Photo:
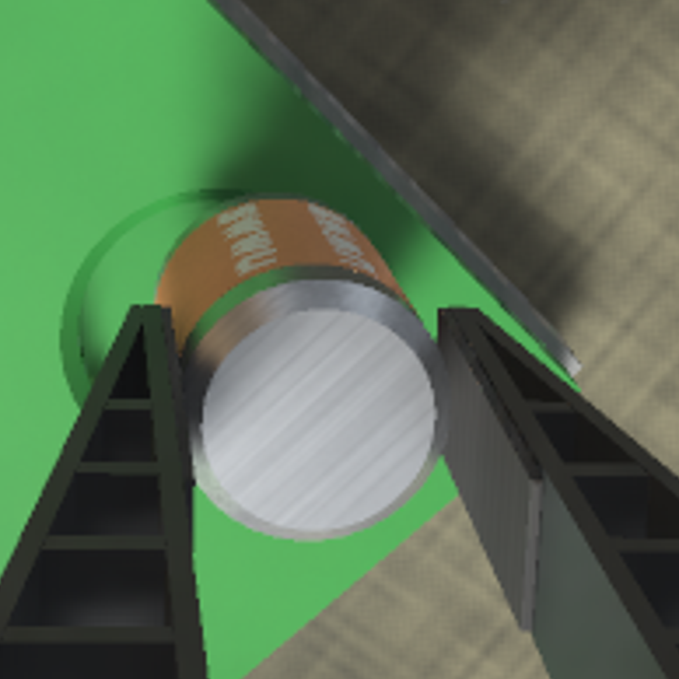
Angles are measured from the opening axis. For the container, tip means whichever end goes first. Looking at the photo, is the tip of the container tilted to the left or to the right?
To the left.
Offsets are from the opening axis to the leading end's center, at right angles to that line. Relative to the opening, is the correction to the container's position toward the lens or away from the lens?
Away from the lens
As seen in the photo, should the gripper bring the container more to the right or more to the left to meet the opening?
It should bring it more to the left.
